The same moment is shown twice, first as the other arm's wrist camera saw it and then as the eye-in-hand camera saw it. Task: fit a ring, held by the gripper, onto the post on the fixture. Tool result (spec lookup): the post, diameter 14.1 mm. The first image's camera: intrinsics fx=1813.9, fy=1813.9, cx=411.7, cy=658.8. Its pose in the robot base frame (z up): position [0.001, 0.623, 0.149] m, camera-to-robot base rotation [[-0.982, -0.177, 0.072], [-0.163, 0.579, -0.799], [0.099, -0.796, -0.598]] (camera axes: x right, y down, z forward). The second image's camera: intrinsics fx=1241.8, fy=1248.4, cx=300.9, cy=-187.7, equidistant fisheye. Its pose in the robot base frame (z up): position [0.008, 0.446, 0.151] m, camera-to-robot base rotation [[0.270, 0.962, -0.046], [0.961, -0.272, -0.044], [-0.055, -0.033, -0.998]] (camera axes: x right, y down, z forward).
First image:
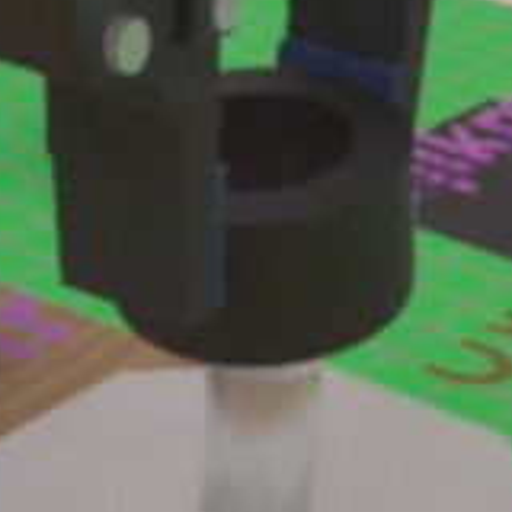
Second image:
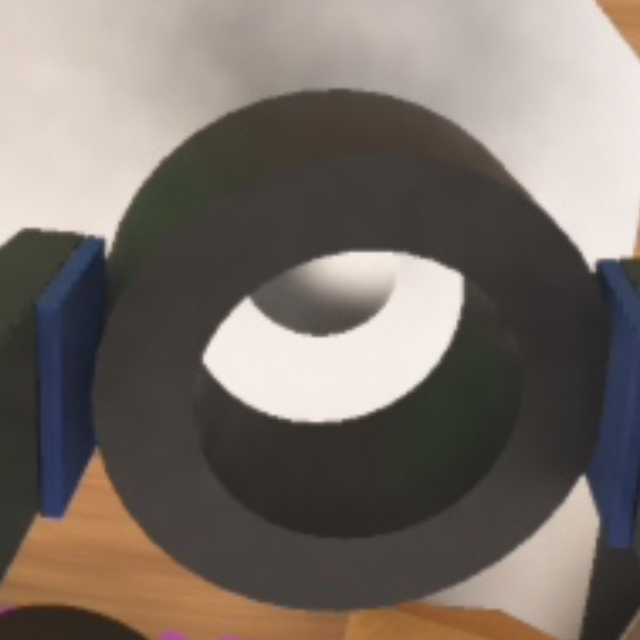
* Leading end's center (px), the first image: (264, 281)
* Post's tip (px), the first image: (264, 352)
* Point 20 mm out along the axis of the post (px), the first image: (273, 192)
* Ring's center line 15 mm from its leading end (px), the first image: (254, 164)
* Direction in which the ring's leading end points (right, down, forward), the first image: [0.01, 0.72, 0.70]
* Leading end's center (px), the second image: (326, 301)
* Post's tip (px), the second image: (319, 262)
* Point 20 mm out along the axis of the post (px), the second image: (307, 350)
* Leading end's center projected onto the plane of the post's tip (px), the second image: (330, 263)
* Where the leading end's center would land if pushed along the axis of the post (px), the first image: (260, 354)
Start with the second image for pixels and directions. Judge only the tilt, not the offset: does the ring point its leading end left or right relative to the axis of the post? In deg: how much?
Left, 9.6°
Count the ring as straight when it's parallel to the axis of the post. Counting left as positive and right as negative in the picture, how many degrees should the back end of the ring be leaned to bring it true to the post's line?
9.6°
